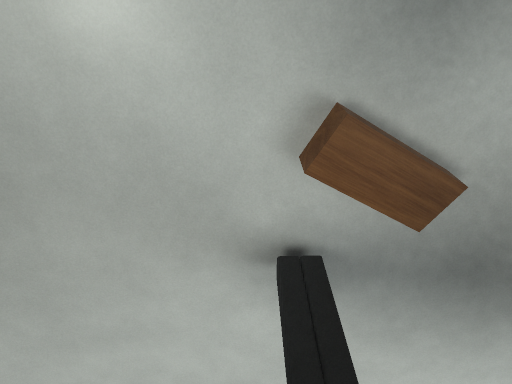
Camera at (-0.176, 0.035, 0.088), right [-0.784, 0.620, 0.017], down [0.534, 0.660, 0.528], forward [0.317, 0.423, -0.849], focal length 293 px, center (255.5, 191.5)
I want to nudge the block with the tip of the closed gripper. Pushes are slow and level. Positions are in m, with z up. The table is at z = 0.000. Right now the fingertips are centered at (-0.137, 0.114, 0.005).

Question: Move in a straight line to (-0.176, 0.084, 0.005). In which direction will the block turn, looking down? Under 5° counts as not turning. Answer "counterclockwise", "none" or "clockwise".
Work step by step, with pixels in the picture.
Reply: The push goes from (298, 265) to (349, 154).
In the picture, it goes mostly up.
The center of mass is at (380, 171).
The push's line passes left of the center of mass.
Pushing up, left of the center of mass, turns it clockwise.
Answer: clockwise

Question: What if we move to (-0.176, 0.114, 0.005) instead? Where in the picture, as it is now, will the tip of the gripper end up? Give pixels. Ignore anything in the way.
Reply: (390, 215)

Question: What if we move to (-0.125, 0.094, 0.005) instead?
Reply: (244, 251)
